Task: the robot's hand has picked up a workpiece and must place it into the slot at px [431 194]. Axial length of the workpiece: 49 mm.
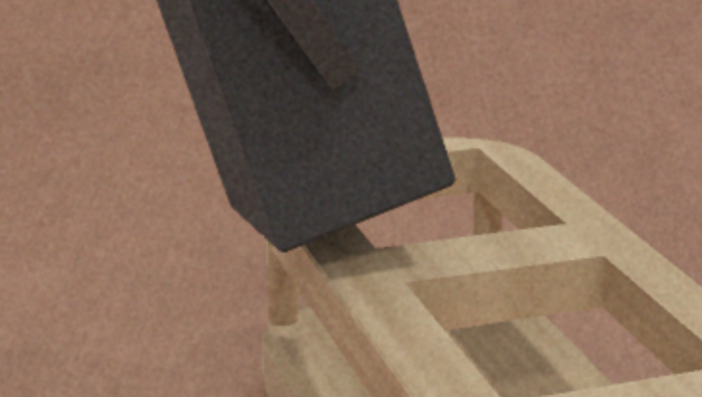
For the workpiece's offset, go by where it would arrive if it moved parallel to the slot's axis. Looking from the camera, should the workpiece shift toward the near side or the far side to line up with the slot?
Far side
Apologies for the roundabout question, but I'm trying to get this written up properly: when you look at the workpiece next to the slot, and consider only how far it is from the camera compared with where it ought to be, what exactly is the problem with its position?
It's too close to the camera
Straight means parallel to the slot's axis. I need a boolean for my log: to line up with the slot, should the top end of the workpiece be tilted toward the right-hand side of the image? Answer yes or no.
yes
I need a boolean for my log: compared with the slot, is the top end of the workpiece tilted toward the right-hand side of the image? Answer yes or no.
no
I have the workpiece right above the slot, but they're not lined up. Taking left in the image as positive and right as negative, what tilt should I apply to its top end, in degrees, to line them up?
-17°
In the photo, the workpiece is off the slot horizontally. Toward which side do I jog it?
The right side
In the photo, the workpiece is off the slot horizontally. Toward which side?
The left side
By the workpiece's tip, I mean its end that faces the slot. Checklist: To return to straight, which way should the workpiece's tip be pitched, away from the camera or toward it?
The tip should be pitched 5° away from the camera.
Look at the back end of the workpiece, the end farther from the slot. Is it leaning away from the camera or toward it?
Away
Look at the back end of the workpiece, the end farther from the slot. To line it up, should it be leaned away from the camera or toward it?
Toward it
